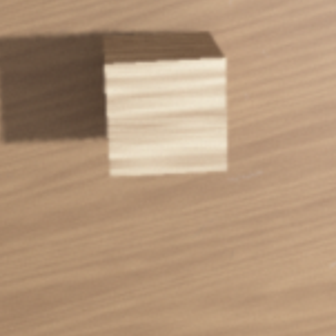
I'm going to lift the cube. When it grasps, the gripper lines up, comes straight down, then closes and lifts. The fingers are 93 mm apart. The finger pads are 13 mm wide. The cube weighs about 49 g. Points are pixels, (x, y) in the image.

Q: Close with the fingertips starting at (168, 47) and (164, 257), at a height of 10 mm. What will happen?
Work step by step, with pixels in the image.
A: Way in: a finger hits the cube at (160, 68).
Answer: A finger hits the cube on the way in.
